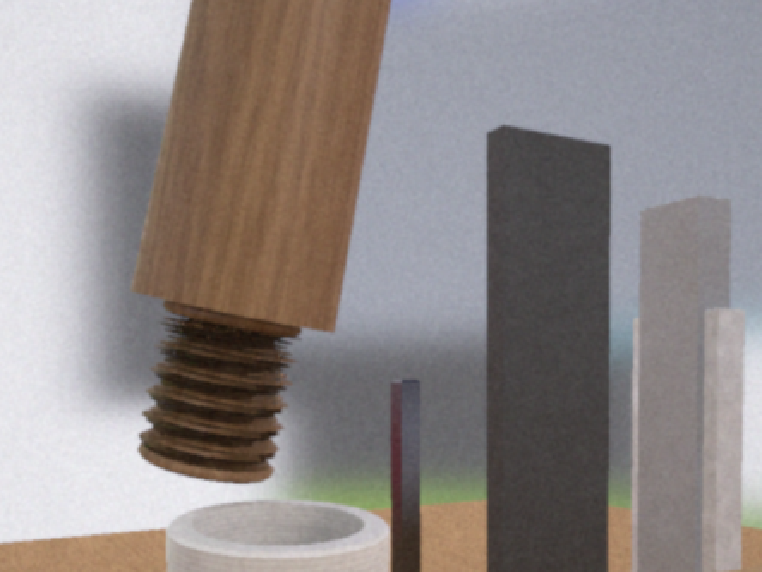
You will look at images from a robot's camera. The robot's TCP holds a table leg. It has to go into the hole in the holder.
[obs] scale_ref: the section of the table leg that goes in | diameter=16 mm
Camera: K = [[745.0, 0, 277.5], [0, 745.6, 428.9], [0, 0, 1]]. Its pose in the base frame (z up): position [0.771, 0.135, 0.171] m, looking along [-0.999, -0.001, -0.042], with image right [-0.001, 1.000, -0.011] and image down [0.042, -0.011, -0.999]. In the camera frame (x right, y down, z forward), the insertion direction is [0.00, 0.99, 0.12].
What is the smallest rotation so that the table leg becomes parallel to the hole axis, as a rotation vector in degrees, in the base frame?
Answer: [11, -3, -1]

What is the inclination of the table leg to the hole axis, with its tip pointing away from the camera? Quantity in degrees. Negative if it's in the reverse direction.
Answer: 3.5

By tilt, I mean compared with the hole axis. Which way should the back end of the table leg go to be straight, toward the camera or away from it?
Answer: Away from the camera, by 3.5°.

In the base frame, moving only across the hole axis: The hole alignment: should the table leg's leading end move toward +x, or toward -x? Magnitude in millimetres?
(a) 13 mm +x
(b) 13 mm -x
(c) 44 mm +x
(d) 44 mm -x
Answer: a

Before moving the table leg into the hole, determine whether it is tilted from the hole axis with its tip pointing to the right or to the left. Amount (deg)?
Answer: left, 11.3°

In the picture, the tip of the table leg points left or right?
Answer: left

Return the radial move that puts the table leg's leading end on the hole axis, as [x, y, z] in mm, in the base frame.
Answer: [13.2, 8.2, -1.1]

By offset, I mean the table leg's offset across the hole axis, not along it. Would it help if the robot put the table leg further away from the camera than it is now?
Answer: No

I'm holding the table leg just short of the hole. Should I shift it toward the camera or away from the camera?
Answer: I should shift it toward the camera.

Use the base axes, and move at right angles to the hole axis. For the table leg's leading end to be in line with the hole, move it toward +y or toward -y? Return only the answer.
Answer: +y

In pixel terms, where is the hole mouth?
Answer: (278, 522)

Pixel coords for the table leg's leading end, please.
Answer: (205, 464)

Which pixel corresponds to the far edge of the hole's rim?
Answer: (273, 503)

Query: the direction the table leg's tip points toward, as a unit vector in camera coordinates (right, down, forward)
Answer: [-0.20, 0.97, 0.16]

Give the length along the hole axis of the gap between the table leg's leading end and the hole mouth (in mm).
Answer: 3 mm

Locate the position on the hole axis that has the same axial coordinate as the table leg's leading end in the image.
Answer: (278, 487)

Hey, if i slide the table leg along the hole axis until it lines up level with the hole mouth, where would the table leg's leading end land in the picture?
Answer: (205, 493)
